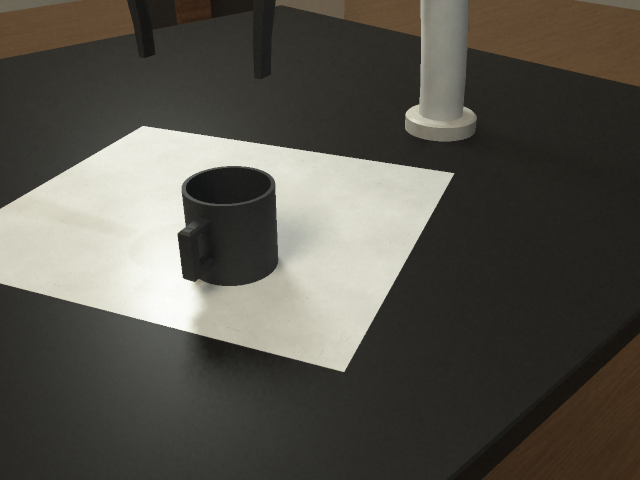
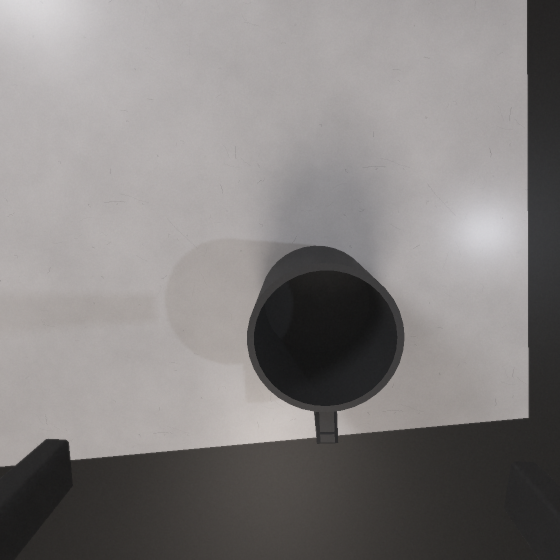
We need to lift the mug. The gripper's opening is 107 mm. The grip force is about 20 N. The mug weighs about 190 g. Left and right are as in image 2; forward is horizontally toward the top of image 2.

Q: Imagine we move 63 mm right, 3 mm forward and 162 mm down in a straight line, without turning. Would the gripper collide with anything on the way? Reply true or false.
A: true
